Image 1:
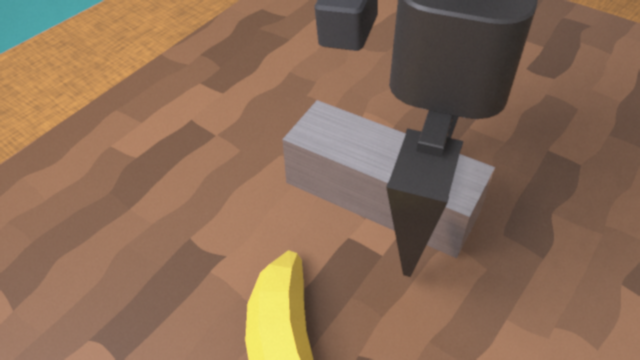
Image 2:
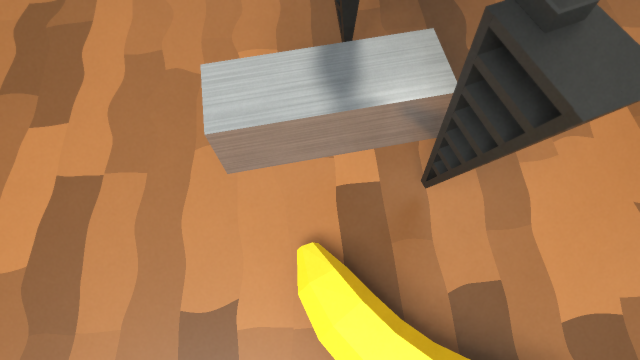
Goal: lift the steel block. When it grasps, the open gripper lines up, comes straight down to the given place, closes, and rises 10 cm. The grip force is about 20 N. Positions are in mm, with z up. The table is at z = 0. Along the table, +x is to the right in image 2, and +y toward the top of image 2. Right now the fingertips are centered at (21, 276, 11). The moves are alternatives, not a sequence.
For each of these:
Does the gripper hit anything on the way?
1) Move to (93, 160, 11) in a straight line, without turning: Yes
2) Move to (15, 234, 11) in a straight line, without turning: Yes
